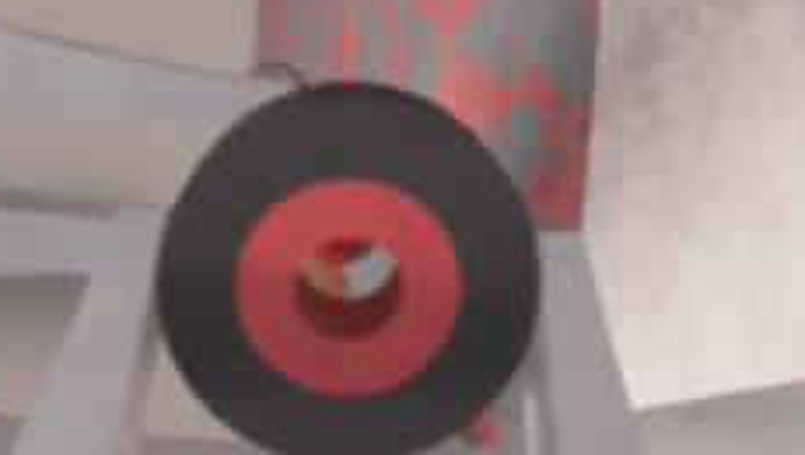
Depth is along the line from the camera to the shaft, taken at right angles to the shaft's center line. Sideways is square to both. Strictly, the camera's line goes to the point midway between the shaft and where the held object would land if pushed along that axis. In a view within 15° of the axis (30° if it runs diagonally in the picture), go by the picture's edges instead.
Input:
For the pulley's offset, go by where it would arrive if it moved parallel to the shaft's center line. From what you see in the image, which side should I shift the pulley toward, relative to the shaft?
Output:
The right
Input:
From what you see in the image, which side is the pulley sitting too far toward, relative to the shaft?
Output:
The left
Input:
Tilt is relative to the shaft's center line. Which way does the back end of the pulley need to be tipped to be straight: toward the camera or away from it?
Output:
The back end needs to be tipped away from the camera.
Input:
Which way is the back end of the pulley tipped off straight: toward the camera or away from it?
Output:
The back end is tipped toward the camera.
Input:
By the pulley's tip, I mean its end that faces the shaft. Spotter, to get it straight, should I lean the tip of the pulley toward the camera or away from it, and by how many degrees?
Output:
Toward the camera, 4°
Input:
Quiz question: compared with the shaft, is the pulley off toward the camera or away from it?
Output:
Away from it
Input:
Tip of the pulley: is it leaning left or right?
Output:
Right.
